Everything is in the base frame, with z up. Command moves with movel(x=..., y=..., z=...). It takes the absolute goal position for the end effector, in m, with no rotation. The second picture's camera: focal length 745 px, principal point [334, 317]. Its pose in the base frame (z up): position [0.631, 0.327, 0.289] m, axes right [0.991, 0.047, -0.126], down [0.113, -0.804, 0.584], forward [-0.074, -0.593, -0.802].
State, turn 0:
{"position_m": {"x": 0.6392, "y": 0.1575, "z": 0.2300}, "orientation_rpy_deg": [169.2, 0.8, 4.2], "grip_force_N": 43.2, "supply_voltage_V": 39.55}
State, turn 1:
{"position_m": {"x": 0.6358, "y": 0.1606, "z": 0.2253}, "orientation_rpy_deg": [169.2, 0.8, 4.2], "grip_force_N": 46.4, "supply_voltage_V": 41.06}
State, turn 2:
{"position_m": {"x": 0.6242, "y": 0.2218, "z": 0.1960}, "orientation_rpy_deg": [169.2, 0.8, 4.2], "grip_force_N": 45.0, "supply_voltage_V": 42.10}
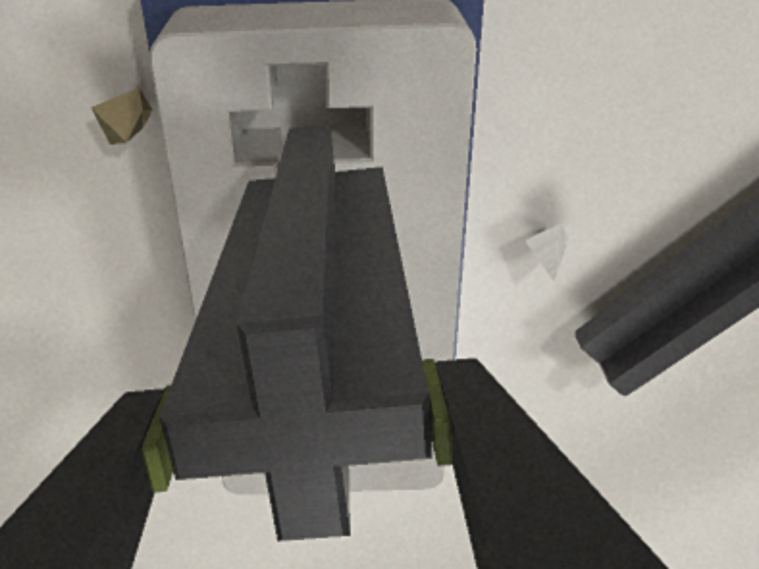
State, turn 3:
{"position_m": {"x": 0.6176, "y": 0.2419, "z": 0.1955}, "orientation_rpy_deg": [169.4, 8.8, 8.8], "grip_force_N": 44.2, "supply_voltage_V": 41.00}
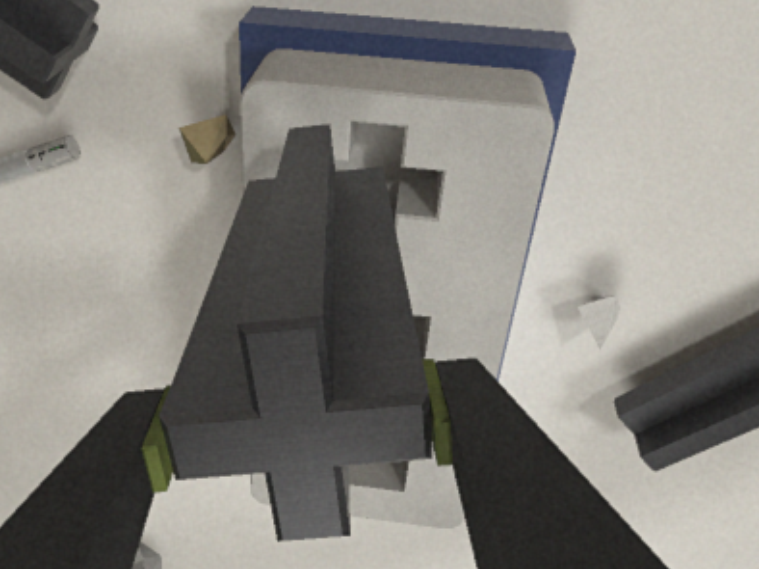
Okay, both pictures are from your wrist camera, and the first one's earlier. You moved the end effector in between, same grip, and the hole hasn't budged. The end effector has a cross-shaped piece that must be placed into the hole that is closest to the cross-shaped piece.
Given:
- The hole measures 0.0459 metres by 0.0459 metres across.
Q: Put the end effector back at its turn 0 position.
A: movel(x=0.6392, y=0.1575, z=0.2300)
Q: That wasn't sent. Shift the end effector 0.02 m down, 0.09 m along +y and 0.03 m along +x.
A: movel(x=0.6476, y=0.3319, z=0.1755)
